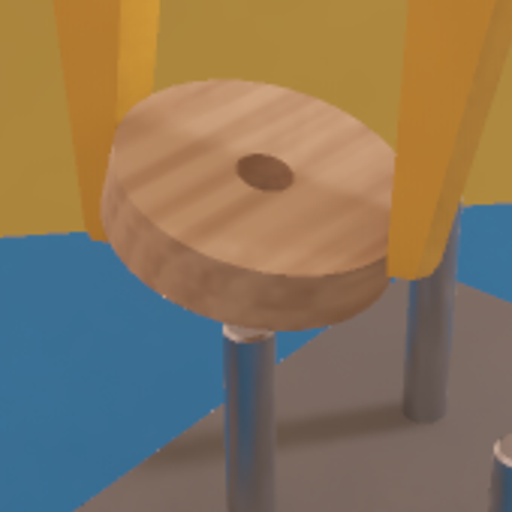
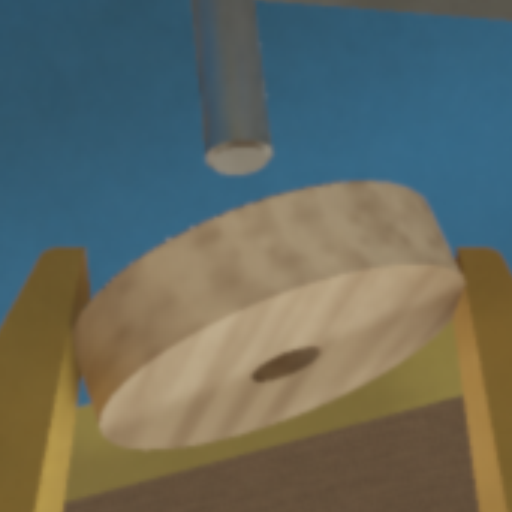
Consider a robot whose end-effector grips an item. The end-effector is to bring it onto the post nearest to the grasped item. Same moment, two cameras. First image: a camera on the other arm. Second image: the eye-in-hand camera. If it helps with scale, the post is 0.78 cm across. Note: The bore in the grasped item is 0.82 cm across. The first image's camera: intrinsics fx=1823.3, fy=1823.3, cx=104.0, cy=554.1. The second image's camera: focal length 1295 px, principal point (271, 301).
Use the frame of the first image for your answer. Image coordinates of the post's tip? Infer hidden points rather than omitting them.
(248, 324)
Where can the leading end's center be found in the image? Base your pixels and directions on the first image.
(248, 229)
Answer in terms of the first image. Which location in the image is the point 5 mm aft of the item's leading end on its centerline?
(256, 201)
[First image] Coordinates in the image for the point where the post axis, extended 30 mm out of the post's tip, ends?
(246, 138)
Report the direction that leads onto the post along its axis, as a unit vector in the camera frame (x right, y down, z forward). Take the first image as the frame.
[0.06, 0.75, 0.65]
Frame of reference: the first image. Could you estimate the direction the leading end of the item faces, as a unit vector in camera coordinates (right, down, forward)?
[-0.16, 0.65, 0.74]
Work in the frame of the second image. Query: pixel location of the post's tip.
(239, 161)
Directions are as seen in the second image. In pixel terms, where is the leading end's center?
(253, 285)
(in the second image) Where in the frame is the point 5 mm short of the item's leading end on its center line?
(269, 324)
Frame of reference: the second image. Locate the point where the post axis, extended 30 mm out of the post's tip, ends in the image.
(265, 406)
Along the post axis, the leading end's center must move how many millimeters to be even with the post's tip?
15.8 mm
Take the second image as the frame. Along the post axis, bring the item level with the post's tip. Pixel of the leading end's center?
(240, 160)
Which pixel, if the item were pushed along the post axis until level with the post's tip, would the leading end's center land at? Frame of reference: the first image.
(249, 323)
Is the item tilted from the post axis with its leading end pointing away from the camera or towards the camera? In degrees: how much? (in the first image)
7 degrees away
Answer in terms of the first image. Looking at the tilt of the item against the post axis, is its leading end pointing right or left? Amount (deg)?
13 degrees left
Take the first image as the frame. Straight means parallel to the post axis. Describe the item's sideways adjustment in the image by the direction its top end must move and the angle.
Left, 13°
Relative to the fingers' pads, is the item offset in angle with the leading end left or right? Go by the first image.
Left
